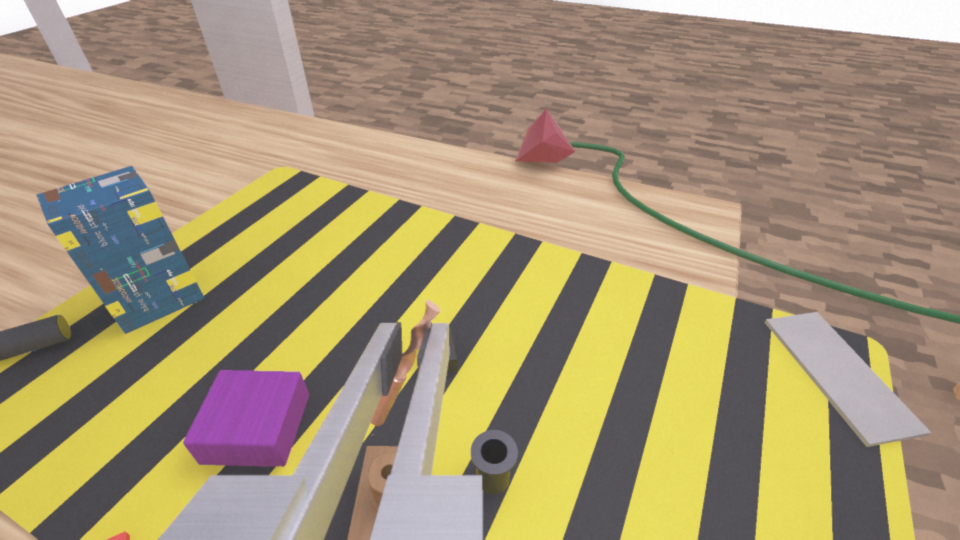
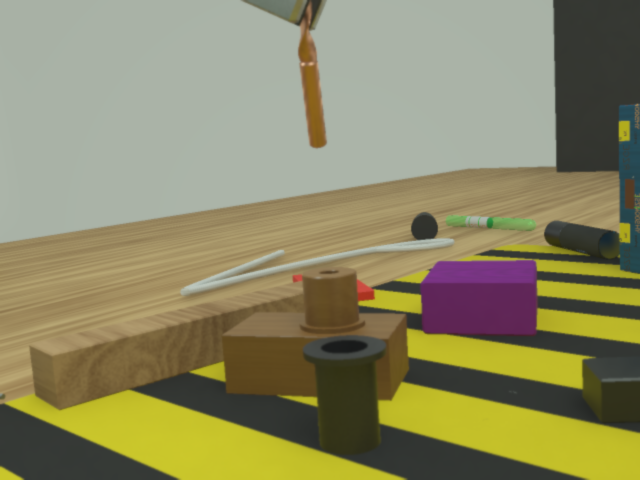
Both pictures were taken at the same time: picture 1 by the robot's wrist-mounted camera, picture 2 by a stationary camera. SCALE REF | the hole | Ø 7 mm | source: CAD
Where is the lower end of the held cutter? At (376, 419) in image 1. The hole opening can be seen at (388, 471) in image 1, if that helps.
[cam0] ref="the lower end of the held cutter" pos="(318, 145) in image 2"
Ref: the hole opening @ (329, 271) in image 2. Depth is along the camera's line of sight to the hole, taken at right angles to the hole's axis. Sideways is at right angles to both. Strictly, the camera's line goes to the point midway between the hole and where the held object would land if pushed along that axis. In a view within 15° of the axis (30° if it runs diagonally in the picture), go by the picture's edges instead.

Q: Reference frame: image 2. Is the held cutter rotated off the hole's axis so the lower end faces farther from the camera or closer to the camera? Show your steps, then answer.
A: If it were straight, the held cutter would be seen about 89° from end-on
It's seen about 66° from end-on
Its tail end leans 89 - 66 = 23° closer to the camera, so its lower end points farther from the camera
So: farther
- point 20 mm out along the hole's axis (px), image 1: (382, 449)
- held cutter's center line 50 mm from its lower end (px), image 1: (417, 337)
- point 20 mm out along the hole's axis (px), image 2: (325, 215)
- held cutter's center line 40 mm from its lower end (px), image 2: (304, 27)
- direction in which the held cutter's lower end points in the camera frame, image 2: [0.11, 0.85, 0.52]
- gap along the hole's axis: 44.0 mm
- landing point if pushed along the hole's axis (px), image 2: (326, 272)
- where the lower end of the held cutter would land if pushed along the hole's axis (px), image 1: (389, 473)
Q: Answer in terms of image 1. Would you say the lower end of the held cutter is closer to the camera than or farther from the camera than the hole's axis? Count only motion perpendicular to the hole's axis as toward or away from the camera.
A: closer
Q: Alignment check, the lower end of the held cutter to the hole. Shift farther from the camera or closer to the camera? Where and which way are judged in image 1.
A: farther
